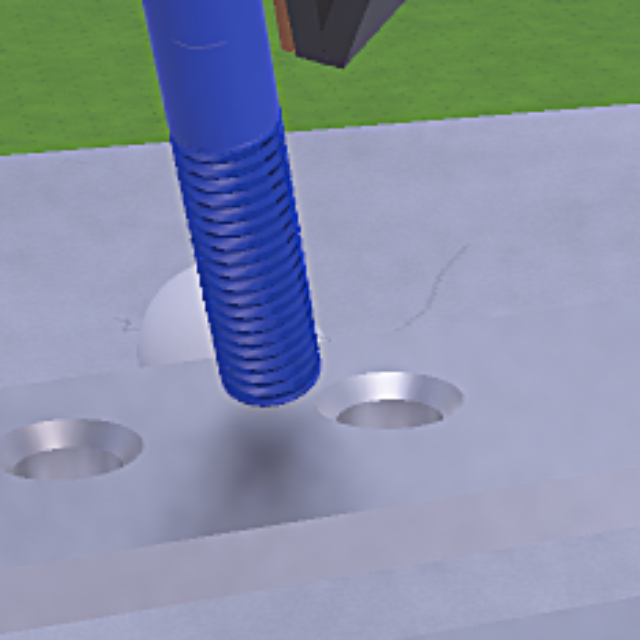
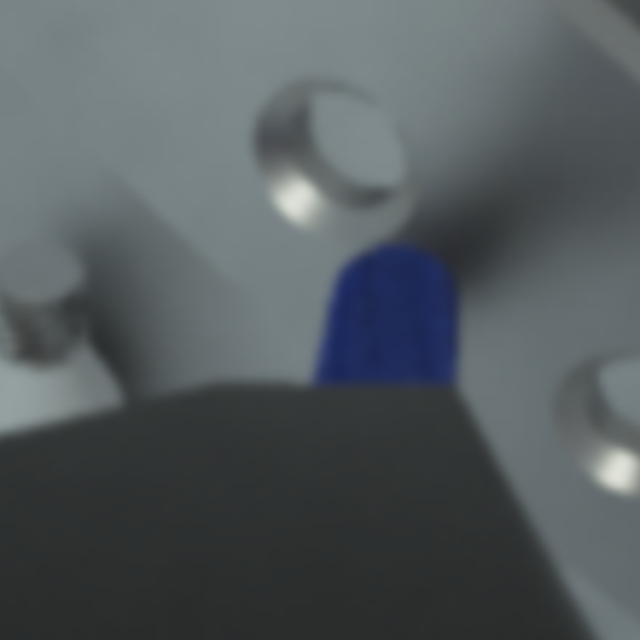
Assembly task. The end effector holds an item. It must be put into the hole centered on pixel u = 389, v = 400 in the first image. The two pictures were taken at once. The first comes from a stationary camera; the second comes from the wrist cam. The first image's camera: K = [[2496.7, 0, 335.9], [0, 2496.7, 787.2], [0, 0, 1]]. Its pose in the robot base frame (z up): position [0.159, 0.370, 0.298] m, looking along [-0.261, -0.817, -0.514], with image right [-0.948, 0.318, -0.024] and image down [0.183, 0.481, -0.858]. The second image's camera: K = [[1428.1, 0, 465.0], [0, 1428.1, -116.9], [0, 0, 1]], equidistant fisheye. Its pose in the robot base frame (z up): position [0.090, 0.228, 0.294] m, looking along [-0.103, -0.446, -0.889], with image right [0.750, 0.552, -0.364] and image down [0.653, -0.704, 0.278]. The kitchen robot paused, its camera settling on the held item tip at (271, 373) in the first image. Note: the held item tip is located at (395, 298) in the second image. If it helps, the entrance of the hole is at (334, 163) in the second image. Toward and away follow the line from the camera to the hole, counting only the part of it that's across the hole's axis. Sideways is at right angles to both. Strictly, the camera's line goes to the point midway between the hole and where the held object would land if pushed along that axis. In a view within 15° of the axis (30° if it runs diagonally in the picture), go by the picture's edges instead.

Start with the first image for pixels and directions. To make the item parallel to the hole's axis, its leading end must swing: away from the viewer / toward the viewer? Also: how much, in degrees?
21° toward
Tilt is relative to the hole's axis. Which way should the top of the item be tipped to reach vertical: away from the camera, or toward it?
away
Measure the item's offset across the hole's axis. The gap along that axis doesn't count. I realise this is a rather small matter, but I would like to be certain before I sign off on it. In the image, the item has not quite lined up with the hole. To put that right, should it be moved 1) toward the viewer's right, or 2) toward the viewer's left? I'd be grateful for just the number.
1
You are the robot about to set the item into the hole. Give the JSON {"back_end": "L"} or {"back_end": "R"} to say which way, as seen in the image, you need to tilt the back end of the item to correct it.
{"back_end": "R"}
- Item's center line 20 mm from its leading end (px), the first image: (240, 206)
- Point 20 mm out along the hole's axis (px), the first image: (386, 194)
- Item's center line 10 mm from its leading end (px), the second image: (387, 361)
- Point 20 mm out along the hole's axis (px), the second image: (201, 294)
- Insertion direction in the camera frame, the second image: [0.36, -0.28, 0.89]
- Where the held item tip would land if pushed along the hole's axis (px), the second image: (410, 279)
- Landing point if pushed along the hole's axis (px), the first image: (272, 401)
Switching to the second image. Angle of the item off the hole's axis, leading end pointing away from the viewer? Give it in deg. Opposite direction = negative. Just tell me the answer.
19
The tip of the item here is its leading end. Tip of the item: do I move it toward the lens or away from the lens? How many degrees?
Toward the lens, 19°
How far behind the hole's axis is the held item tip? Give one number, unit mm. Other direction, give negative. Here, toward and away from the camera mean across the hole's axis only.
4
